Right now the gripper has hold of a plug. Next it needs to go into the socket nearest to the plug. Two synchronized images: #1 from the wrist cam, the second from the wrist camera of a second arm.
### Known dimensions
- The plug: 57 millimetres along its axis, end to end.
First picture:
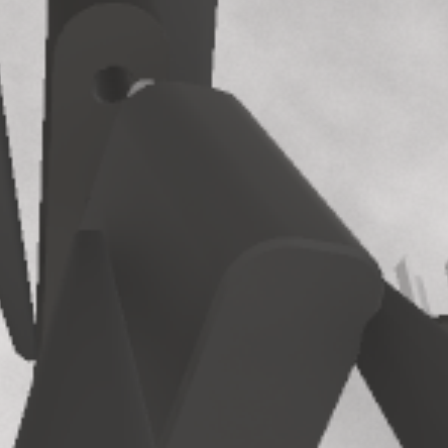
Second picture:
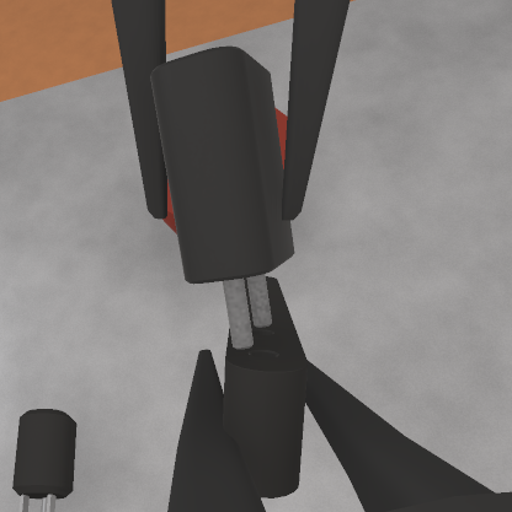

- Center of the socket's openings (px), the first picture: (109, 146)
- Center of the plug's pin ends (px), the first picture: (123, 152)
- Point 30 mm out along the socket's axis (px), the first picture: (126, 249)
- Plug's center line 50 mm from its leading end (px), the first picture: (244, 351)
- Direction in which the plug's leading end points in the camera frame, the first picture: [-0.17, -0.43, 0.88]
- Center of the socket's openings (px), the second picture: (262, 342)
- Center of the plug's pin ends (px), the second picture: (254, 335)
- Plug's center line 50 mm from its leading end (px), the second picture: (219, 106)
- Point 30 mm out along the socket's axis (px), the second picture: (269, 206)
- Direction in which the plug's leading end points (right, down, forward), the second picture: [0.18, 0.97, 0.17]
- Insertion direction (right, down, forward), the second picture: [-0.01, 0.98, 0.22]
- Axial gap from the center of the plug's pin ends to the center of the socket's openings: 1.3 mm
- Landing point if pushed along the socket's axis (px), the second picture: (253, 341)
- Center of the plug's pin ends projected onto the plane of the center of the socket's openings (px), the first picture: (122, 148)
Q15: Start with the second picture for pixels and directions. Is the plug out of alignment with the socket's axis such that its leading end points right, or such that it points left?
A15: Right
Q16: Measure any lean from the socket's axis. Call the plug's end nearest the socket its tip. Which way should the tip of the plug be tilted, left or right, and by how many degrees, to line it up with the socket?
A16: Left, 11 degrees
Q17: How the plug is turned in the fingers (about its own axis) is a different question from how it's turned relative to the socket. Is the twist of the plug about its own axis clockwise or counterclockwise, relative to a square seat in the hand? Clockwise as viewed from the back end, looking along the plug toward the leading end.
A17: Clockwise
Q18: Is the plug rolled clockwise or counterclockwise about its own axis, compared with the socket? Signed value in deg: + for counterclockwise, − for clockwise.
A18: -14
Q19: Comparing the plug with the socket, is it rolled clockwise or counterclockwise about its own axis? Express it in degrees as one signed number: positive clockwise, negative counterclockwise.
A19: 14
